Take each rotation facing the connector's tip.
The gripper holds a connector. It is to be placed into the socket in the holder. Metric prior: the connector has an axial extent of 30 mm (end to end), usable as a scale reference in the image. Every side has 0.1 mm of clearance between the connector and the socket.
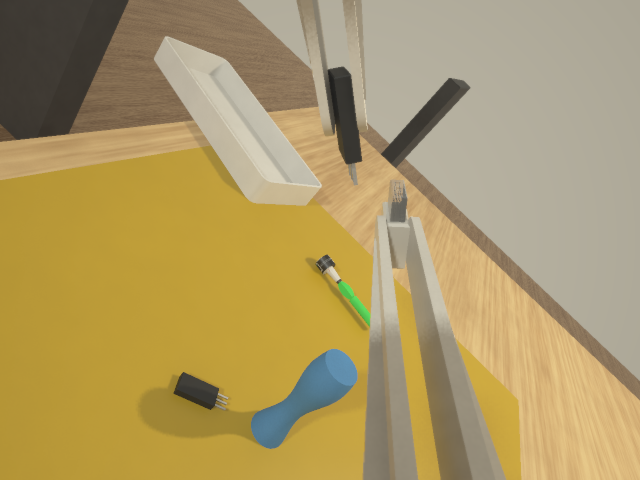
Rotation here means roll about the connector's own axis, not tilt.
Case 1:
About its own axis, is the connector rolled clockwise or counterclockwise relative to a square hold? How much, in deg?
11 degrees clockwise
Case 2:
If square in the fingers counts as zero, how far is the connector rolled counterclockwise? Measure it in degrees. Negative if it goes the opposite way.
-11
